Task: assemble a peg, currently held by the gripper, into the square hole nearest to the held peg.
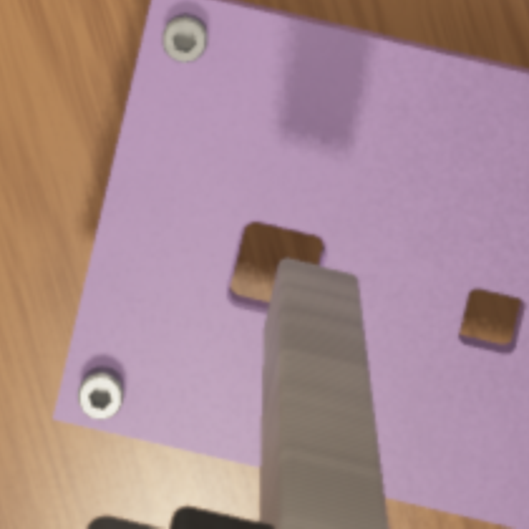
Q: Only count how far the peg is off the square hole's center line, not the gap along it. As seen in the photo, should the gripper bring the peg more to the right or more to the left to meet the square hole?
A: It should bring it more to the left.
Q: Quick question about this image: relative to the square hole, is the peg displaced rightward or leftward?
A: It's displaced rightward.
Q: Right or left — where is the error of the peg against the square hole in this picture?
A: Right
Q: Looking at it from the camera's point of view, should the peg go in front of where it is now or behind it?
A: behind
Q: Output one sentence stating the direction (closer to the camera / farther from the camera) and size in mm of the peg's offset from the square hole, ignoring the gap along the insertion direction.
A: The peg is 4.7 mm closer to the camera.
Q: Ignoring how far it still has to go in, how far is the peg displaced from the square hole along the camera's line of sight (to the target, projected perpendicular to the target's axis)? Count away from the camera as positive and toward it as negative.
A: -4.7 mm
